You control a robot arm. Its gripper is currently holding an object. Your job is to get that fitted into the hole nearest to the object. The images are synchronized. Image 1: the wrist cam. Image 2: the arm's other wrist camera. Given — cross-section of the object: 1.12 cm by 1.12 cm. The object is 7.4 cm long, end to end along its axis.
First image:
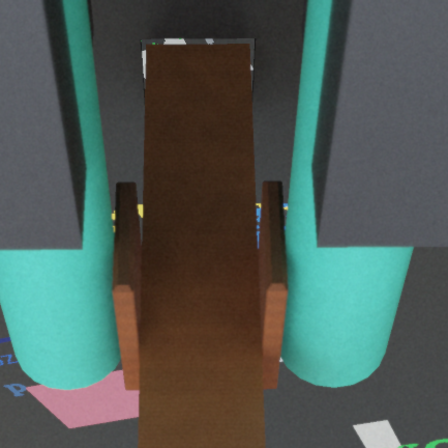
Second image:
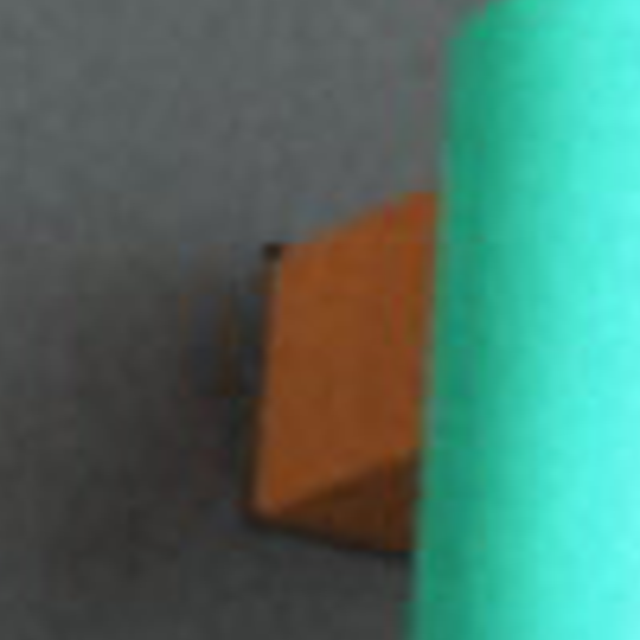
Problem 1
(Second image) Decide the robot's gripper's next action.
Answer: It's lined up and straight, so guide it straight in.
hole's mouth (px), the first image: (198, 78)
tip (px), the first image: (198, 79)
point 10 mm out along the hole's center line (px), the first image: (199, 149)
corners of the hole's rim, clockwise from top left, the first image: (140, 39), (255, 38), (252, 114), (145, 114)
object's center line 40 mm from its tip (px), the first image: (201, 401)
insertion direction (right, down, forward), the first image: [-0.01, -0.86, 0.51]
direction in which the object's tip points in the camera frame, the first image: [-0.01, -0.86, 0.51]
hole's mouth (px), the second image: (375, 414)
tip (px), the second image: (377, 413)
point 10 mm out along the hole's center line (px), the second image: (520, 355)
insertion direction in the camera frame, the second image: [-0.69, 0.33, 0.64]
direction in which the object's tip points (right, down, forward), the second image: [-0.69, 0.33, 0.65]
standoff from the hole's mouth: 0 mm
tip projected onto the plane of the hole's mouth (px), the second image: (375, 414)
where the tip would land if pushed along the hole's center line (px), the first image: (198, 78)
